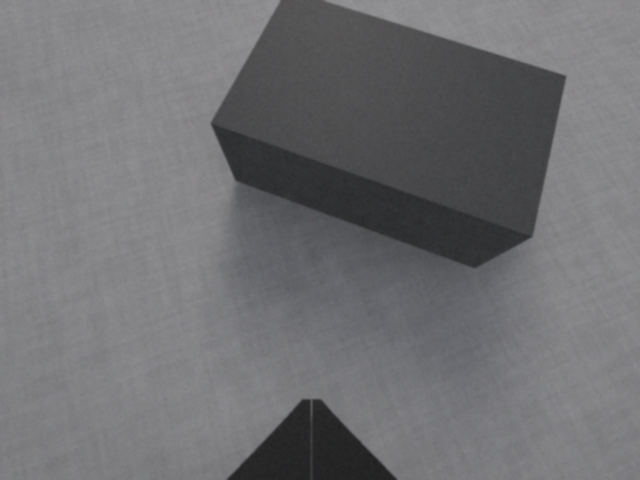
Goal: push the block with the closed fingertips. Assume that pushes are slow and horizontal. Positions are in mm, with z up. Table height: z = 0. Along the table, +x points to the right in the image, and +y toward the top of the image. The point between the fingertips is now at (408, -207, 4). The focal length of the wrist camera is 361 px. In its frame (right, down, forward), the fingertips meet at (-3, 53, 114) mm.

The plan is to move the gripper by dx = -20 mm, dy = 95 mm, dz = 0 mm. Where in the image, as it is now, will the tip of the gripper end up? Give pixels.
(262, 145)

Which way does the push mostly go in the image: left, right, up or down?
up

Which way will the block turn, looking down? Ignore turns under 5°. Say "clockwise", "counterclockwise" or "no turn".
clockwise
